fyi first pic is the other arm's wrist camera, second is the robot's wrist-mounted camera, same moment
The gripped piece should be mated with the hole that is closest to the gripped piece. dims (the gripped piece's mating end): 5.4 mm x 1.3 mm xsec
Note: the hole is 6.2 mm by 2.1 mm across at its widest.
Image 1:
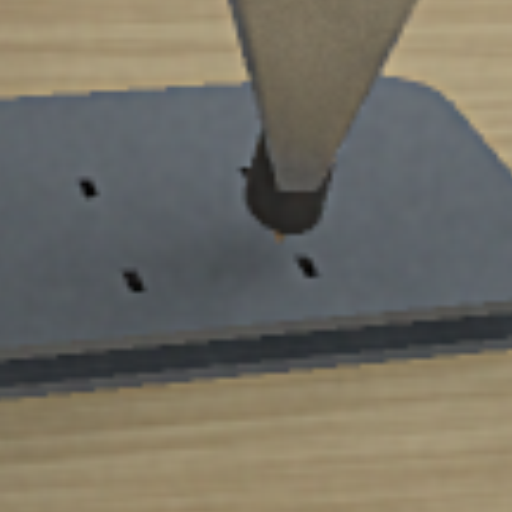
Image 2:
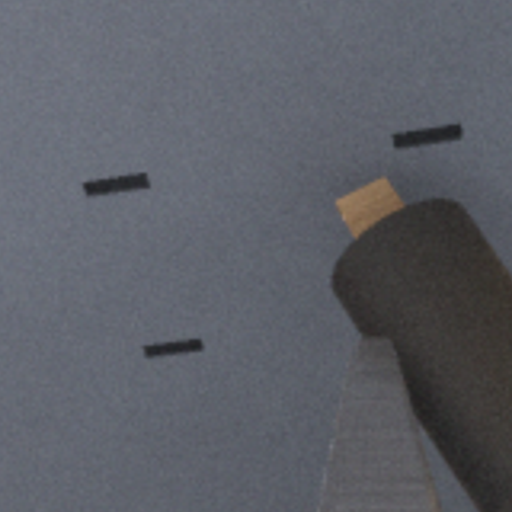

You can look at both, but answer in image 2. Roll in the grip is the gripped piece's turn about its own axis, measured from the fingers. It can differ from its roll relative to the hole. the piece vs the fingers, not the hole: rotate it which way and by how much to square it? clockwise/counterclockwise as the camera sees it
clockwise, 16°
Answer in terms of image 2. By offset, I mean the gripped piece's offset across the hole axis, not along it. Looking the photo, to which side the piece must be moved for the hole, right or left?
Right
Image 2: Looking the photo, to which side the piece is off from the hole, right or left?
Left
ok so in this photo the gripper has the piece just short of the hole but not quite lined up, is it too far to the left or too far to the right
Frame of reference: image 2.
too far to the left
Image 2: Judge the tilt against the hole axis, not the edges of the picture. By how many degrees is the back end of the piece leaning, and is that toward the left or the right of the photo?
20°, toward the right.
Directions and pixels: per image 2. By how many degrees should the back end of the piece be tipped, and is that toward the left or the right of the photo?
20°, toward the left.
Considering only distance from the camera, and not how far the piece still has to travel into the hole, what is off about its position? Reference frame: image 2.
It is too far from the camera
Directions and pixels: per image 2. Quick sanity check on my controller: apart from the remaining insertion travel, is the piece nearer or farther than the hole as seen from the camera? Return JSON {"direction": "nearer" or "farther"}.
{"direction": "farther"}
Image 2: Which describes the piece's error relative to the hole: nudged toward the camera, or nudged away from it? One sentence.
It's nudged away from the camera.
